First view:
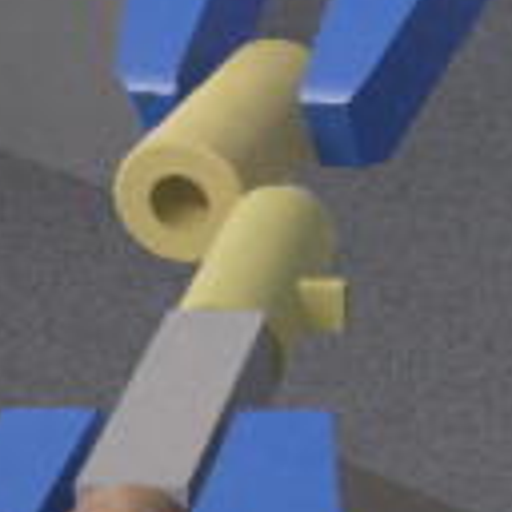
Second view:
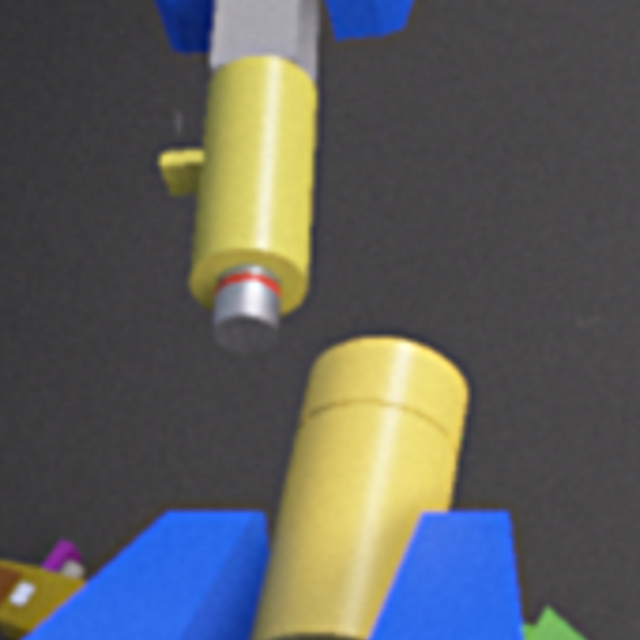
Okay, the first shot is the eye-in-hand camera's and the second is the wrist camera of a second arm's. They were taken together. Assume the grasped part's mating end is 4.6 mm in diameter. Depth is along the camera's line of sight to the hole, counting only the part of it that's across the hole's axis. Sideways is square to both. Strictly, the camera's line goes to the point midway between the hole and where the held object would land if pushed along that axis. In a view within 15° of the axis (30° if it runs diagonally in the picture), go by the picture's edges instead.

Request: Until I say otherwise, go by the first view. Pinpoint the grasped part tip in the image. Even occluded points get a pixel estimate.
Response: (293, 210)
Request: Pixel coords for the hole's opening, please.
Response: (179, 203)
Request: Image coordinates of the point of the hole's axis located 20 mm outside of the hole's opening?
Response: (72, 315)
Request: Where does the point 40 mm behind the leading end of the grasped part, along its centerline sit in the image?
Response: (167, 473)
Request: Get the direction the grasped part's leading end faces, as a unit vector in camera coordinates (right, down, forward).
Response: [-0.01, -0.36, 0.93]
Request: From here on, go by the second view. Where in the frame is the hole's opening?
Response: (389, 383)
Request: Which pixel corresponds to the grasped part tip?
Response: (245, 334)
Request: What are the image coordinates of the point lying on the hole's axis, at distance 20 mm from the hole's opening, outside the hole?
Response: (430, 179)
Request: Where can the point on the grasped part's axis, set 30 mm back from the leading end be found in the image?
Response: (265, 48)
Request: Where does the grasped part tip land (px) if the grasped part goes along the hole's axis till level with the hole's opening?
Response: (235, 369)
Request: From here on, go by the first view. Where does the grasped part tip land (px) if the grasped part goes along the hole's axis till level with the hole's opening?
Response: (307, 193)
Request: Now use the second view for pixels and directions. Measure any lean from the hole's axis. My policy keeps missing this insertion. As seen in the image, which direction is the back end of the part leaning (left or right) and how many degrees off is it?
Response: Left, 8 degrees
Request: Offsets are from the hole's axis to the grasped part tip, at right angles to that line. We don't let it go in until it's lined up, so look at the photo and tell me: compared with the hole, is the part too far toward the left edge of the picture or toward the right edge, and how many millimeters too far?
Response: Toward the left edge, 10.6 mm
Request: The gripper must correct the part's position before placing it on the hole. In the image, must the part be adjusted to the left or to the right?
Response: To the right
